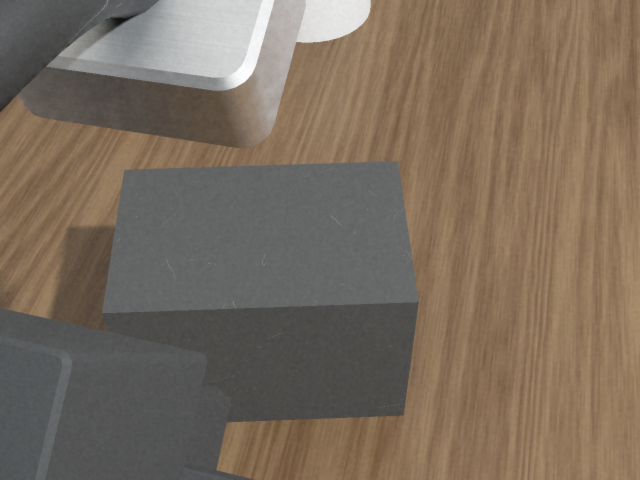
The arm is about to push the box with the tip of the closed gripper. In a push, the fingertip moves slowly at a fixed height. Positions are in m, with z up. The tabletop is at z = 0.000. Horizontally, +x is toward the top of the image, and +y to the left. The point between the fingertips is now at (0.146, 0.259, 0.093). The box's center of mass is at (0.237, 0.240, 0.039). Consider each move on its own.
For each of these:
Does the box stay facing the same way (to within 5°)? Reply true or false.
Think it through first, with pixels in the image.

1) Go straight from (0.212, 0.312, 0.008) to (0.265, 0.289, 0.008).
Center of mass: (266, 294)
Path: (98, 385) to (167, 288)
Looking along the push, its line passes 0.056 m left of the center of mass.
Pushing on the left turns it clockwise.
Answer: false

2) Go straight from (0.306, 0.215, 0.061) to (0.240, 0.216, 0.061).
Center of mass: (266, 294)
Path: (325, 143) to (323, 255)
Looking along the push, its line passes 0.024 m left of the center of mass.
Pushing on the left turns it clockwise.
Answer: false
